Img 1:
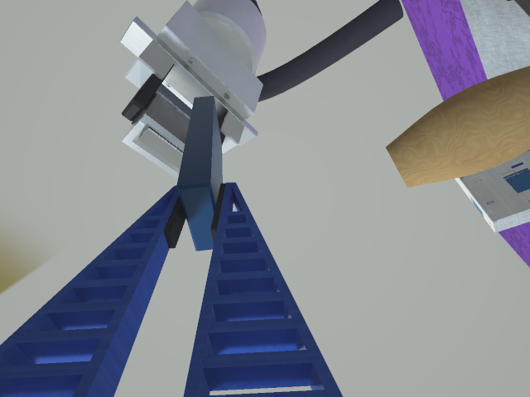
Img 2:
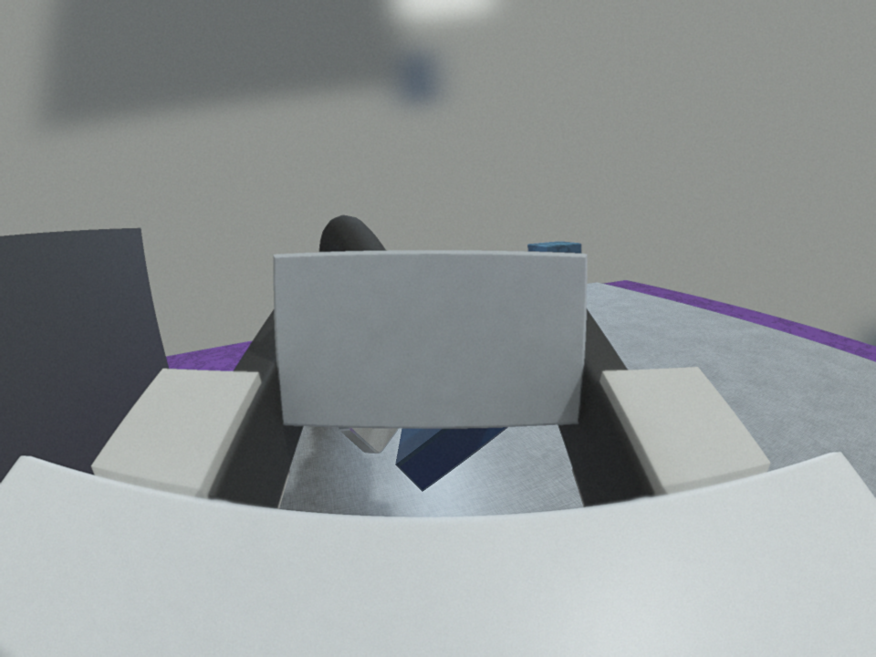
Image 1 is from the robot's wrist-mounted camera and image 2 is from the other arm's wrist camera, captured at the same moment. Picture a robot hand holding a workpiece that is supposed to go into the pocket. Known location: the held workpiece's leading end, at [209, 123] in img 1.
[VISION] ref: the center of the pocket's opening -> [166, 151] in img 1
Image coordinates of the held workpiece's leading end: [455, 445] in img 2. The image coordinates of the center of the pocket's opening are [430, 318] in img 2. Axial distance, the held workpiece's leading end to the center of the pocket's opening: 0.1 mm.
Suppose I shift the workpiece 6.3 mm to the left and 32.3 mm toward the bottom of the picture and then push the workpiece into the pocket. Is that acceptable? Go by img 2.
No. That move goes the wrong way. Roll the workpiece 40 degrees anticlockwise, as seen from its back end. Shift the workpiece 6.3 mm to the left and 32.3 mm toward the top of the picture. Then guide it straight in.

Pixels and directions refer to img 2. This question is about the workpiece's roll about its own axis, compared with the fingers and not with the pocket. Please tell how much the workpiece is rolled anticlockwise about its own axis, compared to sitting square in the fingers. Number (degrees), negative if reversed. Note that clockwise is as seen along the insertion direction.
0
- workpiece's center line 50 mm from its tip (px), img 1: [206, 168]
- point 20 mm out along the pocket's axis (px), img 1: [161, 169]
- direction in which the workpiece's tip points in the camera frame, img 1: [-0.13, -0.62, 0.77]
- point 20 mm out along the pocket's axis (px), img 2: [430, 311]
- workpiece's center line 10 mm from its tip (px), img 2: [453, 431]
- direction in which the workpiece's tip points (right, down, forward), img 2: [0.02, 0.12, -0.99]
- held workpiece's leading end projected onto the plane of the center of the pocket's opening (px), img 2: [455, 445]
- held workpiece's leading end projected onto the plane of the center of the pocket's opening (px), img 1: [209, 122]
